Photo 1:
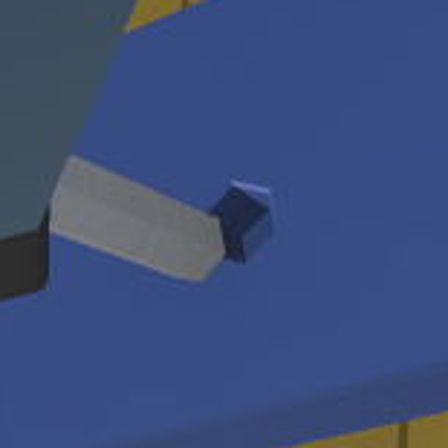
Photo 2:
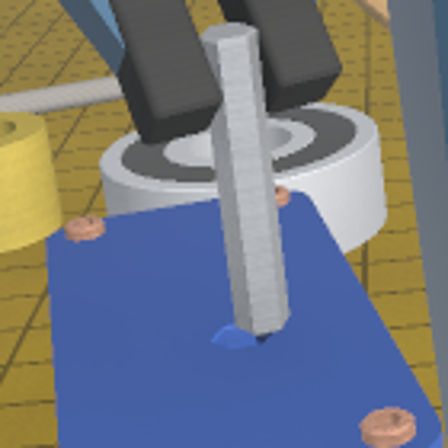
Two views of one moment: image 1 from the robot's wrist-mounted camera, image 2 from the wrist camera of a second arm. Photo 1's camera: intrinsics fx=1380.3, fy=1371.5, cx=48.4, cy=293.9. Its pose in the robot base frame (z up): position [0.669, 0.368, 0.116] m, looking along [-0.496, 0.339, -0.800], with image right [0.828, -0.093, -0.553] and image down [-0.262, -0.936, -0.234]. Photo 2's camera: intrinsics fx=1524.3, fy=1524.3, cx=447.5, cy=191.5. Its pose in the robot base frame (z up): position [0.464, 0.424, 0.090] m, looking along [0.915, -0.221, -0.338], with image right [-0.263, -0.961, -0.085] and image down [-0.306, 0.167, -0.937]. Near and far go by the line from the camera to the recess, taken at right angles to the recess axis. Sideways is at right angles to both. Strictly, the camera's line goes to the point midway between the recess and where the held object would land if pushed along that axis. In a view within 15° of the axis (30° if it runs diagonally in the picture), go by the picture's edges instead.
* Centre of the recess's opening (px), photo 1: x=237, y=221
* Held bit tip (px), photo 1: x=197, y=248
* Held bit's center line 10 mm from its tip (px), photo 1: x=124, y=219
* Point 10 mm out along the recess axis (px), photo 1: x=180, y=186
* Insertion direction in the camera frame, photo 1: [0.55, 0.23, 0.80]
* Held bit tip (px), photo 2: x=263, y=323
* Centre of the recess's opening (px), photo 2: x=243, y=334
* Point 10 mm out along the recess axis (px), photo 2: x=231, y=254
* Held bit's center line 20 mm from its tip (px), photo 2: x=243, y=164
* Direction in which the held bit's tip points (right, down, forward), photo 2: [0.05, 0.90, 0.44]
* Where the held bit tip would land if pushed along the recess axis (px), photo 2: x=265, y=341
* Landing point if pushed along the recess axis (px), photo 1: x=209, y=255
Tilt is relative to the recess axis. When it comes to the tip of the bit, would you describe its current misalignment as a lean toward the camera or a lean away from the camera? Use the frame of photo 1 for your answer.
Toward
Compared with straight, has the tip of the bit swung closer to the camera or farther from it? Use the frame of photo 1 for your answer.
closer
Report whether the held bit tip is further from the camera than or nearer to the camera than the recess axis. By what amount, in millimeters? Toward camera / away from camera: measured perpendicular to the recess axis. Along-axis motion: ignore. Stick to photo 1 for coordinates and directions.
0.6 mm further
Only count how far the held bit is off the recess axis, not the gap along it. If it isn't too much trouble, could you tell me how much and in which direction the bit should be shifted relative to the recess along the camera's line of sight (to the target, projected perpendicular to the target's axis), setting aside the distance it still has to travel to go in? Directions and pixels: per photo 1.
0.6 mm toward the camera
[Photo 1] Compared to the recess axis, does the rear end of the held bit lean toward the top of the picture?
No
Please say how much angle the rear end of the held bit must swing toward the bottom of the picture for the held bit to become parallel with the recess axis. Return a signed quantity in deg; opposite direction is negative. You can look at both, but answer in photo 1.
-4
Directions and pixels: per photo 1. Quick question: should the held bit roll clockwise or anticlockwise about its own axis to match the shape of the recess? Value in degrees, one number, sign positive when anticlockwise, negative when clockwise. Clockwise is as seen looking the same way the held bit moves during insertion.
-3
